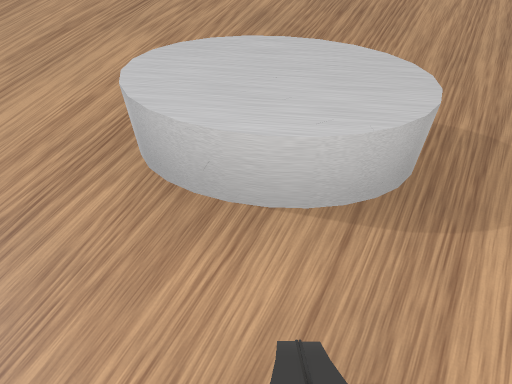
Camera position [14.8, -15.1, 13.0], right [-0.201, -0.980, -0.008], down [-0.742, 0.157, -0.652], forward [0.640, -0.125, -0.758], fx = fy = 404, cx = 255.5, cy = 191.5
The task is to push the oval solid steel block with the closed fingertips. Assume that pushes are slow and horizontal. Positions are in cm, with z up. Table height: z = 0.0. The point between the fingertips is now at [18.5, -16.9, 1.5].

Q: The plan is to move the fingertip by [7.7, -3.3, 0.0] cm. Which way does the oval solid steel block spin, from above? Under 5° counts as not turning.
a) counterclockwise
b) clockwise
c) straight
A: a
